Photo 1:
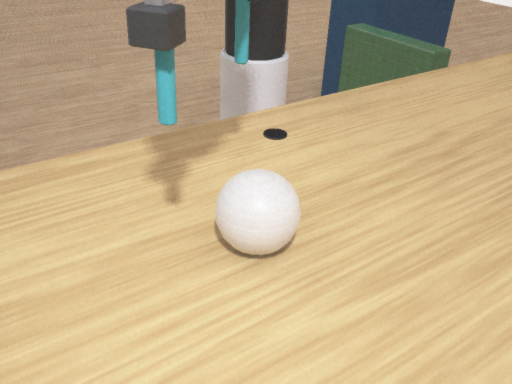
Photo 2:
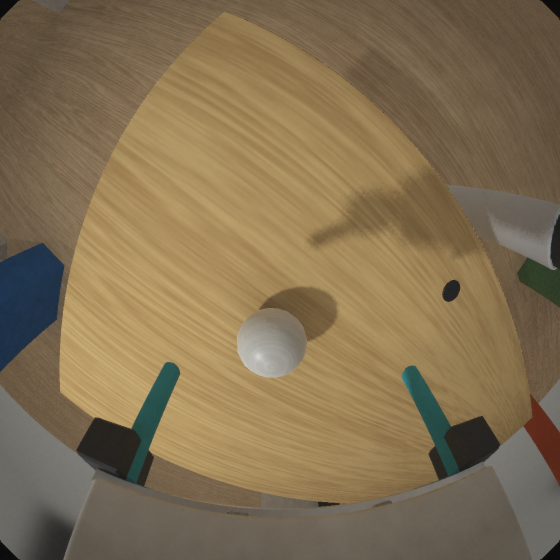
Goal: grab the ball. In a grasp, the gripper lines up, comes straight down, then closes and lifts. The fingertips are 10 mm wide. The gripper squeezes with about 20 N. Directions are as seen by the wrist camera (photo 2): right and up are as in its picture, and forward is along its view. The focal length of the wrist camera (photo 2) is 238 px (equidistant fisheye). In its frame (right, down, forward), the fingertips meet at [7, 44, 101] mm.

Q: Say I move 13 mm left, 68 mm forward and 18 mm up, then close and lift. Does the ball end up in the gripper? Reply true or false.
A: false
